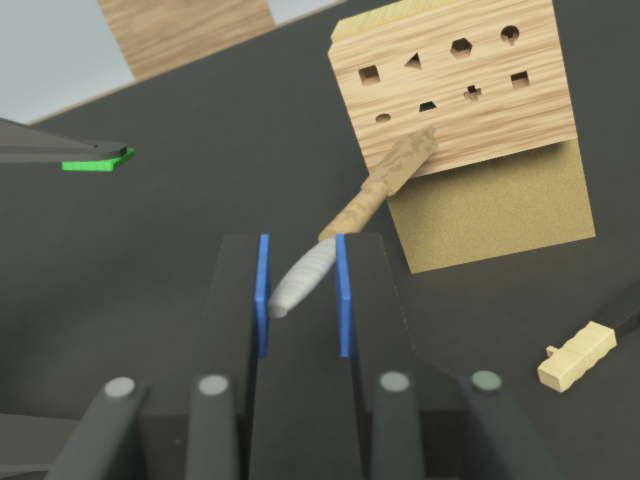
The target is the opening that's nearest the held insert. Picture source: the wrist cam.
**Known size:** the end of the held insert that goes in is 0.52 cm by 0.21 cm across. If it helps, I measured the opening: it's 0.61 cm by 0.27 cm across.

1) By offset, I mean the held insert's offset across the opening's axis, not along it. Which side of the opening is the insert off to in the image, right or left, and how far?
Right, 1.1 mm
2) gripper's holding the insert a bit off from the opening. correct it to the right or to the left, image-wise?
to the left
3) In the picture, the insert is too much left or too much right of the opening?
Too much right
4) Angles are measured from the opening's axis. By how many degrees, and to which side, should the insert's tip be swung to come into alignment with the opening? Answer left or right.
20 degrees, left
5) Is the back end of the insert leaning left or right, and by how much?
Left, 20°
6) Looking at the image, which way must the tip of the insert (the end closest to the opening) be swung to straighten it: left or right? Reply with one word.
left
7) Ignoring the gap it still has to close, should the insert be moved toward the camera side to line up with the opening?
Yes
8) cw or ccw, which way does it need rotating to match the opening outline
cw
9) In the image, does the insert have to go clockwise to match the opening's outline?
Yes.
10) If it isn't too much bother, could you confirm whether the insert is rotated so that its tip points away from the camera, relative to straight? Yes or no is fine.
No
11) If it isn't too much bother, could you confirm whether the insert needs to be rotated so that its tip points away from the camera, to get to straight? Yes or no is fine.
Yes
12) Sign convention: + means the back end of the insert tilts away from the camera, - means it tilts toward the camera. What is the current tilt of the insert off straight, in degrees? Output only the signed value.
+6
